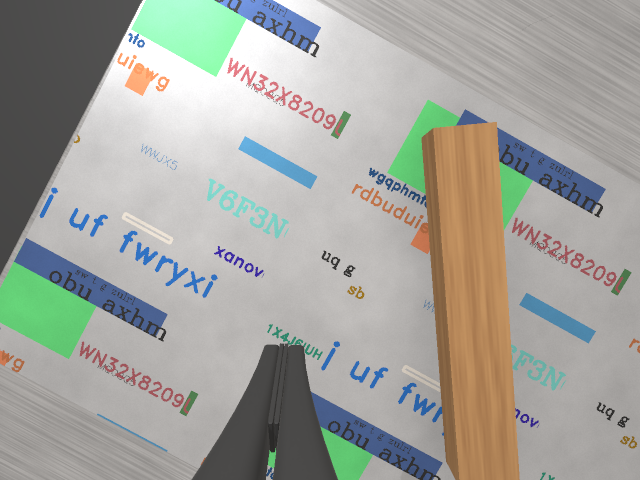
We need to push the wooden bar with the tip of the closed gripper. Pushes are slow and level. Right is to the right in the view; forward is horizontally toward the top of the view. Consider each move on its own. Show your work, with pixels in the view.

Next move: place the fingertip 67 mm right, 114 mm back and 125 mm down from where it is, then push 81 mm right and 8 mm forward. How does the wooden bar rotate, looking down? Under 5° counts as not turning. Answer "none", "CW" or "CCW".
Center of mass: (469, 305)
Path: (409, 457) to (535, 446)
Looking along the push, its line passes 97 mm right of the center of mass.
Pushing on the right turns it counterclockwise.
Answer: CCW

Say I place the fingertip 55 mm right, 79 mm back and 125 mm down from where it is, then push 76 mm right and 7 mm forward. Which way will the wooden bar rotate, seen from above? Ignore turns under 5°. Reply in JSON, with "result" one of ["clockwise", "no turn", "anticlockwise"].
Center of mass: (469, 305)
Path: (390, 404) to (510, 394)
Looking along the push, its line passes 62 mm right of the center of mass.
Pushing on the right turns it counterclockwise.
Answer: {"result": "anticlockwise"}

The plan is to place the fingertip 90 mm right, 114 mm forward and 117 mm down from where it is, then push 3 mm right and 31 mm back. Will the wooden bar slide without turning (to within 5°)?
Center of mass: (469, 305)
Path: (456, 92) to (460, 145)
Looking along the push, its line passes 1 mm left of the center of mass.
That leaves almost no lever to turn it.
Answer: Yes
